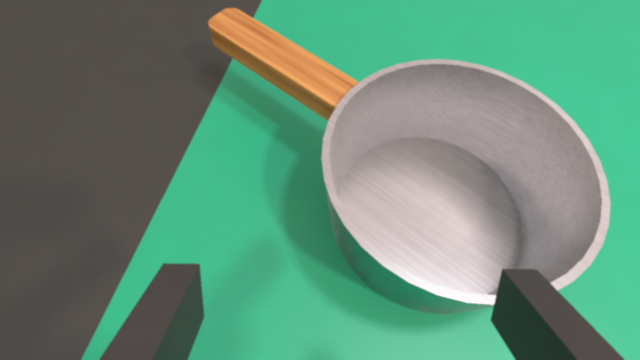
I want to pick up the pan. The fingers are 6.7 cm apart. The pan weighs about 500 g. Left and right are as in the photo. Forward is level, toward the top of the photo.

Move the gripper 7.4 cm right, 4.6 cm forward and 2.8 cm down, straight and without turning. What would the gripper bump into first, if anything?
Nothing

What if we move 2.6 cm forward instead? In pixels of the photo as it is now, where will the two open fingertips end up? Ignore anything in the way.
(217, 189) and (473, 195)

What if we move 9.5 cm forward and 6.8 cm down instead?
(262, 133) and (394, 137)

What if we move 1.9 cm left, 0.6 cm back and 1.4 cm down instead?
(135, 329) and (404, 332)

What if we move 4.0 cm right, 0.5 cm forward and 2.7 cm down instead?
(361, 296) and (582, 299)

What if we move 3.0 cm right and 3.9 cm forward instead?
(331, 149) and (567, 155)

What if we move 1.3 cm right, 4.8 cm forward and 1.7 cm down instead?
(276, 156) and (478, 161)

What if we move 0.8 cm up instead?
(193, 280) and (511, 285)

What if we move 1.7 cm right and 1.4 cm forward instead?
(280, 234) and (549, 239)
